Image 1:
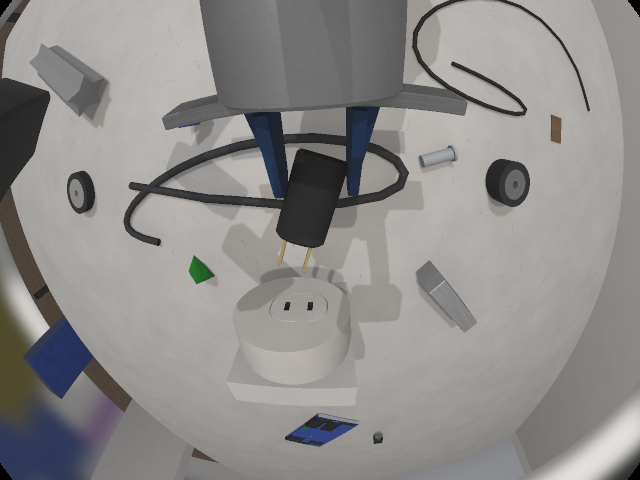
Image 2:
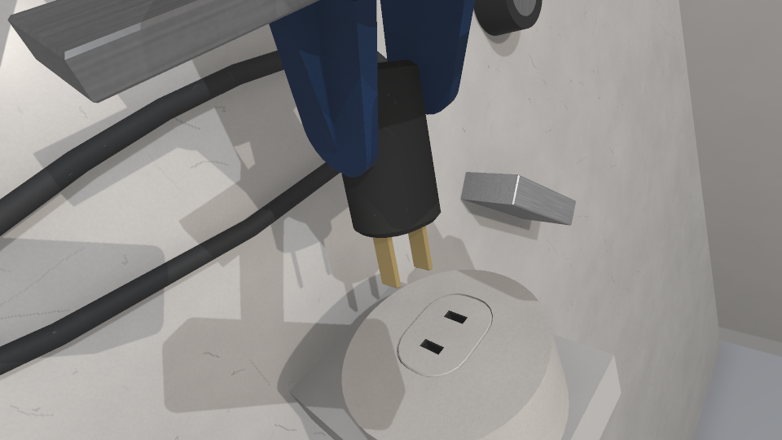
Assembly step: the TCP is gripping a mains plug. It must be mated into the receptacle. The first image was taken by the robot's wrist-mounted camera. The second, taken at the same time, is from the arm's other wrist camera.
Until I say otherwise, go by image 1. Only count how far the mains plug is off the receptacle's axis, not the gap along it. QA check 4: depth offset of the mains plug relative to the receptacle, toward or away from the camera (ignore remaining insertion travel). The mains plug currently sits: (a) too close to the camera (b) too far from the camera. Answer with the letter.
b
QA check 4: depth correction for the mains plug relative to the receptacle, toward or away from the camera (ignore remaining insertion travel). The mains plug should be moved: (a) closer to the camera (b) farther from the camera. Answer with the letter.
a
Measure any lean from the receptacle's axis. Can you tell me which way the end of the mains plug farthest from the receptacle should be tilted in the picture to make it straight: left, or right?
Left
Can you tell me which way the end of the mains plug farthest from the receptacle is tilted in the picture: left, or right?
Right
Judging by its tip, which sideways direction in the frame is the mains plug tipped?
Left
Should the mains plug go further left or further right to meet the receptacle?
right
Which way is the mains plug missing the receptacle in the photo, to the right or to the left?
It's missing it to the left.
